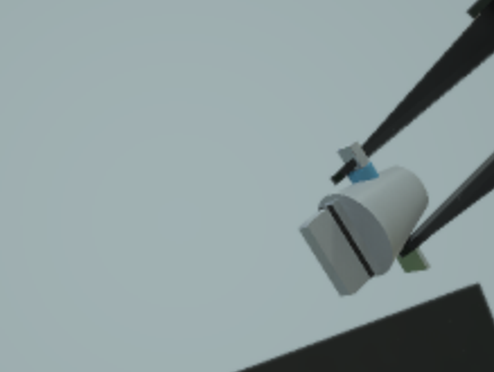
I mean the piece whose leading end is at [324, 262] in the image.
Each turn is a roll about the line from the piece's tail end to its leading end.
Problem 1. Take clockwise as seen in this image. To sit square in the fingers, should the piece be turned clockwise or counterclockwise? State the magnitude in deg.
Counterclockwise, 16 deg
